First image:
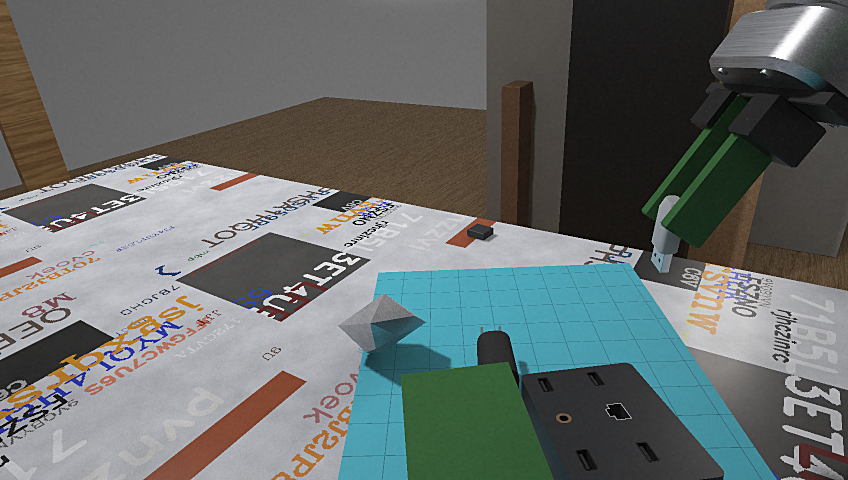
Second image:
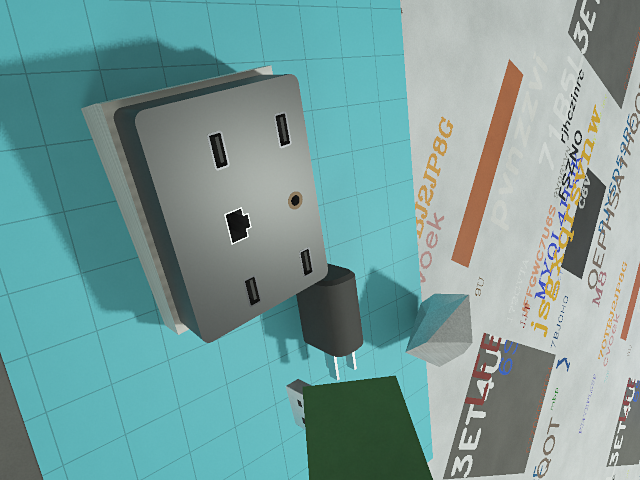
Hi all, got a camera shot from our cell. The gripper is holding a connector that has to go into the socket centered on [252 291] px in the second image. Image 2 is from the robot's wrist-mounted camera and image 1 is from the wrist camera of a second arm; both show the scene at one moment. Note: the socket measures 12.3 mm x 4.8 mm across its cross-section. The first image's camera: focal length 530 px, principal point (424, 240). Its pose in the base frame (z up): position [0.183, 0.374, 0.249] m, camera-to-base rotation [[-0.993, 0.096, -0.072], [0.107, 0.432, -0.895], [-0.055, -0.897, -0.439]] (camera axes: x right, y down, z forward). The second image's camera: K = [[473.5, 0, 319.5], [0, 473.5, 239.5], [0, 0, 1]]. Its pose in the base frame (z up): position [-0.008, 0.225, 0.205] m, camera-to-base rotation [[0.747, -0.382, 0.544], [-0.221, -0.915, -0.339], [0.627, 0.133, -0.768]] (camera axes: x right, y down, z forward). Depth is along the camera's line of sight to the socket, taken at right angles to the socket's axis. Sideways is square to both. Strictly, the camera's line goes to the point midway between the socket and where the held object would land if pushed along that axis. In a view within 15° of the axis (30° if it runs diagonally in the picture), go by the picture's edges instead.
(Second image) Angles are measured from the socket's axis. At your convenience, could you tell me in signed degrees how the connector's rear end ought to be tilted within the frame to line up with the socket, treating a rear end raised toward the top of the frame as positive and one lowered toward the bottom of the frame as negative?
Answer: -7°
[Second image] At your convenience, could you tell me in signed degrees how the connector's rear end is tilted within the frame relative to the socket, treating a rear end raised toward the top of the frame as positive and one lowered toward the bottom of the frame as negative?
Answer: +7°
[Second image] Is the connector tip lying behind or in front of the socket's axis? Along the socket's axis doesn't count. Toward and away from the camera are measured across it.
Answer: in front
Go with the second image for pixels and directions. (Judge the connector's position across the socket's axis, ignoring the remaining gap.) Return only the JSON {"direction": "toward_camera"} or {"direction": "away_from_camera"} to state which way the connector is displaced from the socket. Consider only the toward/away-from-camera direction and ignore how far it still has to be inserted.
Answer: {"direction": "toward_camera"}
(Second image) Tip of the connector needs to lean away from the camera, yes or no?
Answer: No
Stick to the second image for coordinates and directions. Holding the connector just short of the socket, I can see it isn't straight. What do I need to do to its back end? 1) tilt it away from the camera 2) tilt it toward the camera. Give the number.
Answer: 1
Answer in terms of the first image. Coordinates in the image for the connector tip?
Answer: (659, 266)
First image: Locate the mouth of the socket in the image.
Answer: (595, 378)
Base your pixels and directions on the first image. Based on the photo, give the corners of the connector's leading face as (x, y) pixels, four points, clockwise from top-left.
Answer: (650, 260), (659, 259), (668, 272), (659, 273)
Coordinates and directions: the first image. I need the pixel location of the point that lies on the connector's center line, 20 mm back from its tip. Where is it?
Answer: (667, 233)
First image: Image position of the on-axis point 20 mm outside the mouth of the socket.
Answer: (596, 348)
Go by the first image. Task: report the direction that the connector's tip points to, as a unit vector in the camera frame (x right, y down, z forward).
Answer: [0.04, 0.85, 0.52]
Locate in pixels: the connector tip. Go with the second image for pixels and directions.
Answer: (296, 401)
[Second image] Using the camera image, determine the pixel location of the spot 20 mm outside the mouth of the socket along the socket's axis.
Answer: (280, 307)
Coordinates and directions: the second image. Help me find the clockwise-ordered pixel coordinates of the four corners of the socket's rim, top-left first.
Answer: (244, 281), (254, 276), (260, 300), (250, 306)
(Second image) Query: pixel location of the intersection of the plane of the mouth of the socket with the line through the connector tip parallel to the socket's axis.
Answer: (185, 312)
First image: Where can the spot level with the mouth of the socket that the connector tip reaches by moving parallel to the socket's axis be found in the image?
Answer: (650, 378)
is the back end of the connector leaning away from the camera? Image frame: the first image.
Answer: no
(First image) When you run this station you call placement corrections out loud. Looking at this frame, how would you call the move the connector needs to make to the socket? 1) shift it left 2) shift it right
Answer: 1
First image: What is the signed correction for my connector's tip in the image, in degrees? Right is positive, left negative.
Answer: 6°
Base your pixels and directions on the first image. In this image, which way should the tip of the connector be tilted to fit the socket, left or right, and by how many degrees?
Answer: Right, 6 degrees
